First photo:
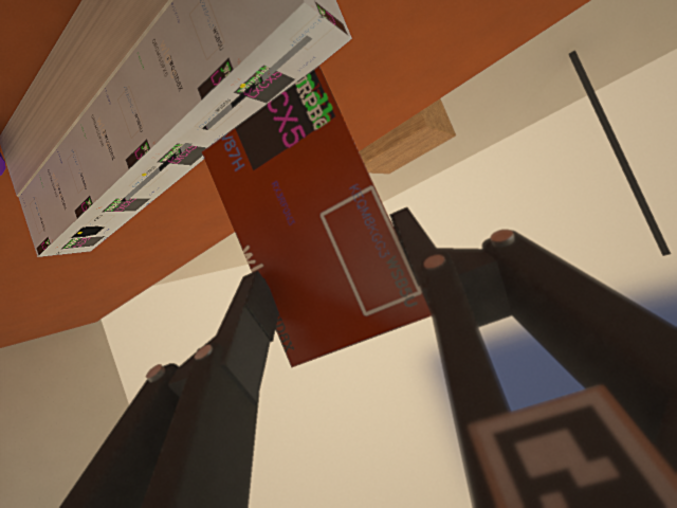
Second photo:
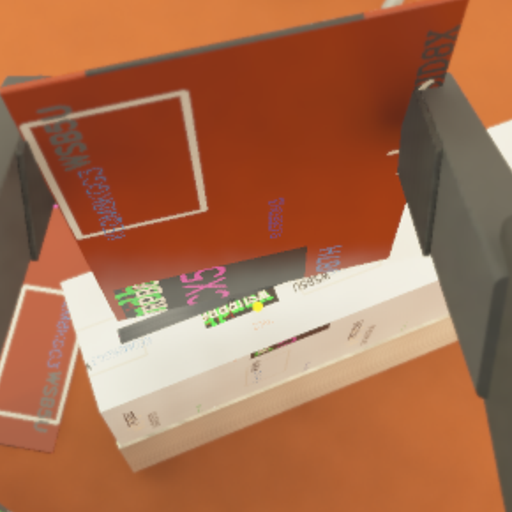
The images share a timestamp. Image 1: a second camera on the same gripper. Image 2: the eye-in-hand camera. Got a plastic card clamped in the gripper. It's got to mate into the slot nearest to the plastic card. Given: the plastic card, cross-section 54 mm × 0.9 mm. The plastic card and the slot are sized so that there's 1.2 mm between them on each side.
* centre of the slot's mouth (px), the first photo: (251, 88)
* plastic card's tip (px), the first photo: (255, 112)
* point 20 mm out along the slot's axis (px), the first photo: (271, 138)
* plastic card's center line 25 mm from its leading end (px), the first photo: (284, 176)
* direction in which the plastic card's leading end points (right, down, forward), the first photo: [-0.40, -0.91, 0.09]
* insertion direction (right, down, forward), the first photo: [-0.36, -0.93, 0.08]
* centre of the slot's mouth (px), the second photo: (249, 287)
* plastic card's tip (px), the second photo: (254, 287)
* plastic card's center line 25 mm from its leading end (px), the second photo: (251, 240)
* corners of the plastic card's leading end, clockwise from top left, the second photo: (124, 315), (380, 256), (382, 260), (124, 320)
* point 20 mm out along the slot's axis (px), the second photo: (251, 253)
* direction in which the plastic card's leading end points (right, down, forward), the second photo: [0.03, 0.50, 0.87]
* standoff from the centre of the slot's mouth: 10.6 mm
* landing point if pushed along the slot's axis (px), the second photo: (253, 304)
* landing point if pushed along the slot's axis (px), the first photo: (245, 84)

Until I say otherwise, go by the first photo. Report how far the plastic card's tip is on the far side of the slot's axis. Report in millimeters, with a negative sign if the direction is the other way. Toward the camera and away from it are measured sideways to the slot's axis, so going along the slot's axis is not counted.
-3.3

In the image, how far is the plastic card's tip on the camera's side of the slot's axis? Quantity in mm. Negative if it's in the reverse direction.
3.3

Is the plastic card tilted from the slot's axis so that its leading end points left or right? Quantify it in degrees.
2.4 degrees left

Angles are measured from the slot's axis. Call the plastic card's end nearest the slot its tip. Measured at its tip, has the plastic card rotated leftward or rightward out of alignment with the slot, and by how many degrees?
Leftward, 2.4°

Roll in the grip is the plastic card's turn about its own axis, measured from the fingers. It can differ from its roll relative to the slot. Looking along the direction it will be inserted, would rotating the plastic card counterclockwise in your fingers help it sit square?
No

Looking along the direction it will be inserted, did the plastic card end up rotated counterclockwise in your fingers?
Yes

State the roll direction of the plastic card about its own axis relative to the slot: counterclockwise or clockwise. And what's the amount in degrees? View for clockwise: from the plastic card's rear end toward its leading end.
8.5 degrees clockwise

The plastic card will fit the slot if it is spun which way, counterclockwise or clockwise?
counterclockwise

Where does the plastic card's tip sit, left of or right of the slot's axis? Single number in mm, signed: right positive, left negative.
-1.5

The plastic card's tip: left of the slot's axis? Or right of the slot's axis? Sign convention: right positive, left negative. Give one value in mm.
-1.5

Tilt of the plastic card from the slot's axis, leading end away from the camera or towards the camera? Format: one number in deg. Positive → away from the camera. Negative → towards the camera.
0.6

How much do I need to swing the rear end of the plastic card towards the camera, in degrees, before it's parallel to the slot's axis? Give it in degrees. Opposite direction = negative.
-0.6
